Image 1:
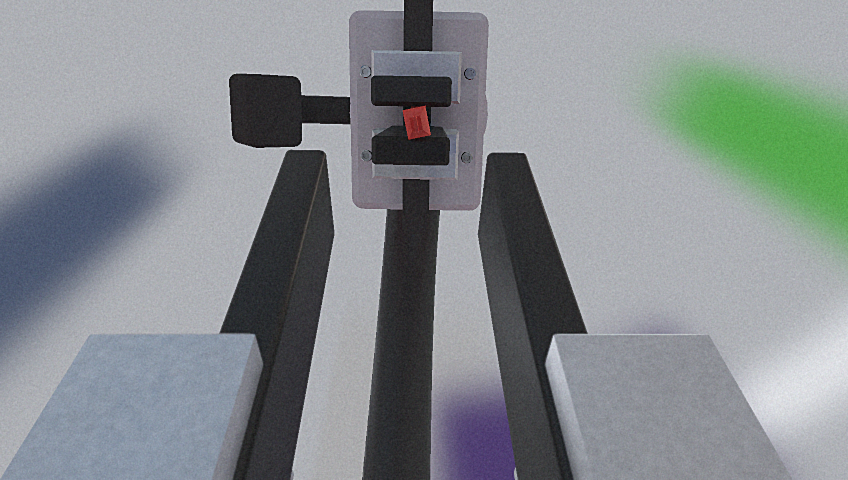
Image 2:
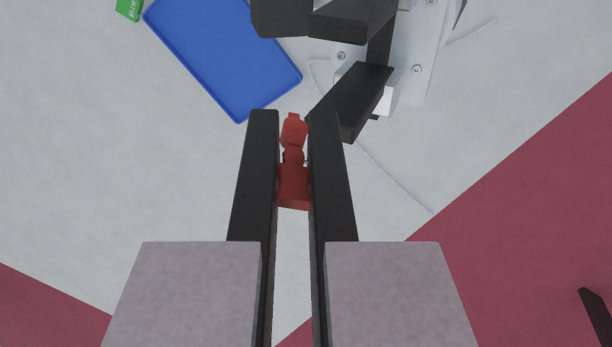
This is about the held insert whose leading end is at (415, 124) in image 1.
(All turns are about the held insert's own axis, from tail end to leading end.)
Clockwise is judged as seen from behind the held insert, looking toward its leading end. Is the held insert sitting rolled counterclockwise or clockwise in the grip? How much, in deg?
12° clockwise

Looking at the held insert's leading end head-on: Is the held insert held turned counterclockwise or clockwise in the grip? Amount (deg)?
12° counterclockwise

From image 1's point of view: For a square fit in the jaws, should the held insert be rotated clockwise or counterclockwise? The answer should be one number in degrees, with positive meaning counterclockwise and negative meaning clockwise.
-12
